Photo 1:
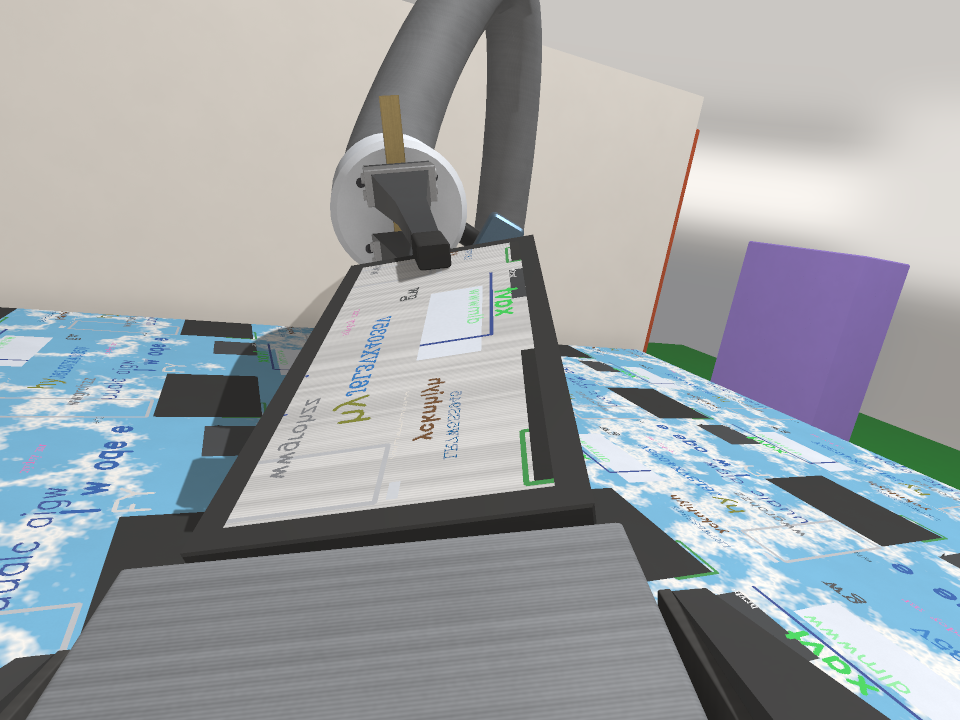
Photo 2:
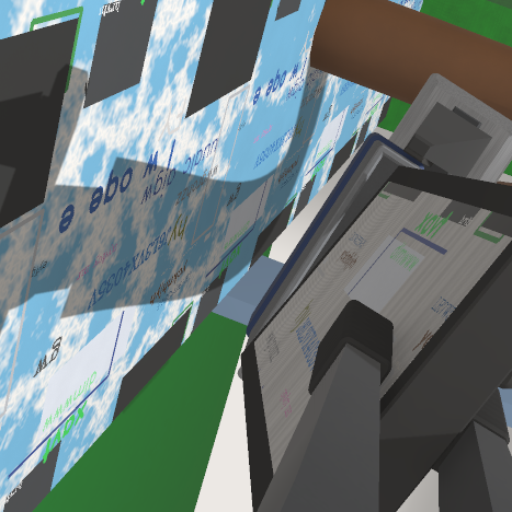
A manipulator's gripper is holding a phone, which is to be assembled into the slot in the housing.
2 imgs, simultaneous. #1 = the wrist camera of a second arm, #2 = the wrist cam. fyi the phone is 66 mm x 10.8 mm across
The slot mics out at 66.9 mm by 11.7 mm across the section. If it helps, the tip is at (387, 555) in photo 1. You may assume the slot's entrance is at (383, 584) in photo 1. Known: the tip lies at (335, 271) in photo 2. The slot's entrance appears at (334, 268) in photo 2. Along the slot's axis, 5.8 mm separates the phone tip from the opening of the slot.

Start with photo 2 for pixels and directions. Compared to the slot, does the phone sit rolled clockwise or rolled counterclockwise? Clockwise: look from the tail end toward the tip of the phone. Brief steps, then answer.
Across its tip, its midline runs from (257, 365) to (412, 179)
Matched to the slot, that would run from (270, 374) to (400, 170)
So it's rolled about 8° clockwise
Answer: Clockwise

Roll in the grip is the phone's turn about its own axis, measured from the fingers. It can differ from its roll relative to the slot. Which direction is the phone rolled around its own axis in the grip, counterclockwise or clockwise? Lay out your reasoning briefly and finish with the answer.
Across its tip, its midline runs from (257, 365) to (412, 179)
Square in the fingers, that would run from (270, 374) to (400, 170)
So it's rolled about 7° clockwise
Answer: Clockwise

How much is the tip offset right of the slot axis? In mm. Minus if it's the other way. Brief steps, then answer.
Tip at (335, 271), slot at (334, 268)
Gap along the axis ≈ 5.8 mm
Pushed straight in, it lands at (335, 267)
Its miss has a component of 0.6 px right
Scale that way ≈ 3.64 px/mm
Offset = 0.6 / 3.64 = 0.2 mm
Answer: 0.2

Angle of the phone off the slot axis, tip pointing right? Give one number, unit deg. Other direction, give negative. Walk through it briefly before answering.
Tip at (335, 271)
50 mm back along its center line: (360, 303)
If it were straight, that would be at (336, 313)
The difference has a component of 24.8 px right
At about 4.57 px/mm, that's 24.8 / 4.57 = 5.4 mm
Its tail end leans asin(5.4 / 50) = 6° that way, so its tip points left
Answer: -6

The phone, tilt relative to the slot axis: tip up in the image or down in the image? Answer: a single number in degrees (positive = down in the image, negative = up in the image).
2

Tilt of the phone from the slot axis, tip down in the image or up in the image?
Down
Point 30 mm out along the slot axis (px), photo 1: (394, 464)
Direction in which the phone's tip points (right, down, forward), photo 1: [-0.01, 0.50, -0.87]
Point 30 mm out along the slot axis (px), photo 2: (335, 290)
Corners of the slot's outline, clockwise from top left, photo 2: (383, 155), (419, 178), (287, 379), (251, 357)
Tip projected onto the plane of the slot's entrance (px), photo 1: (385, 584)
